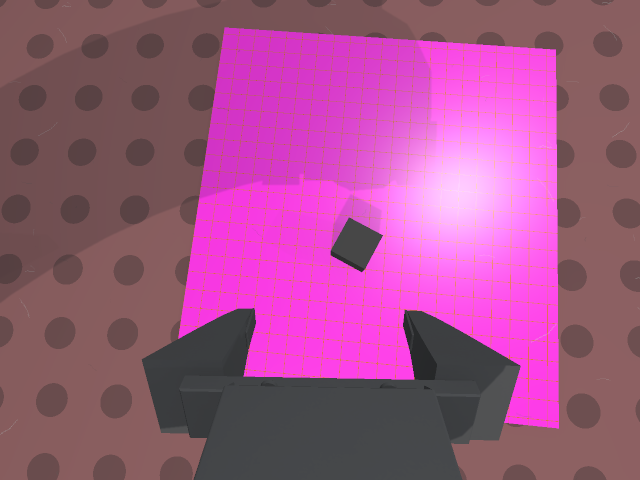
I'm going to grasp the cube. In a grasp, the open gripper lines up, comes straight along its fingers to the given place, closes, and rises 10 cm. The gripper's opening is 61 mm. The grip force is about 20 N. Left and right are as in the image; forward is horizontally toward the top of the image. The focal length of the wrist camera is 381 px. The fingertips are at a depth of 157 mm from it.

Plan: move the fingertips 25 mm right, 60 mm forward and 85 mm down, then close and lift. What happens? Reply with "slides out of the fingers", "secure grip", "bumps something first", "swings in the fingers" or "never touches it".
never touches it
